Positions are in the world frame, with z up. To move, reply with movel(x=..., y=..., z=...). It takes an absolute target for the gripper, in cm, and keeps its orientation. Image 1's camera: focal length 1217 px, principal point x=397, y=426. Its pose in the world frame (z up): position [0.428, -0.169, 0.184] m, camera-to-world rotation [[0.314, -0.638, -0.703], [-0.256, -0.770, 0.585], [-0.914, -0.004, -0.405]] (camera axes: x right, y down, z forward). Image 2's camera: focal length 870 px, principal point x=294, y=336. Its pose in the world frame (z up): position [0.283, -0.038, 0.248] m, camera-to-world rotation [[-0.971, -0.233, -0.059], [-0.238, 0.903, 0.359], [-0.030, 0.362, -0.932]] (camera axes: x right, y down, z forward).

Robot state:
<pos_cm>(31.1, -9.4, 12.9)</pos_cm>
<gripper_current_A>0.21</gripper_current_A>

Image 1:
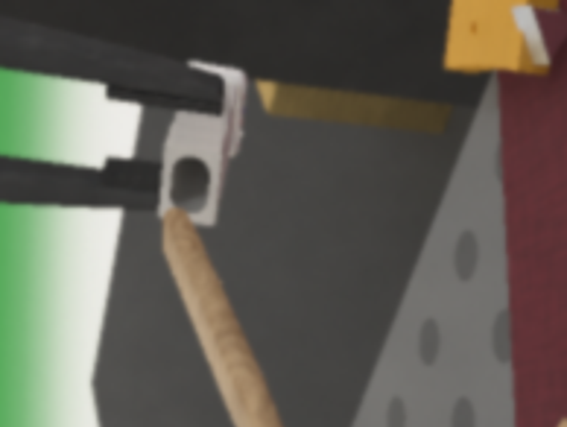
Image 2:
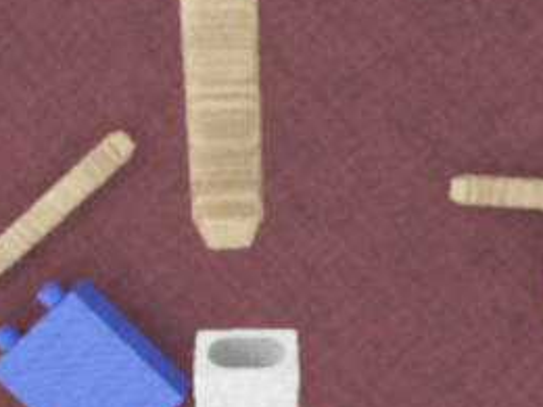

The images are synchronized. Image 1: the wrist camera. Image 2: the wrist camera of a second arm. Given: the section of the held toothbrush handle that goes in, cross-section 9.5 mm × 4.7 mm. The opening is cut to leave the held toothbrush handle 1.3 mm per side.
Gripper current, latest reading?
0.21 A

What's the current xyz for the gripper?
(31.1, -9.4, 12.9)
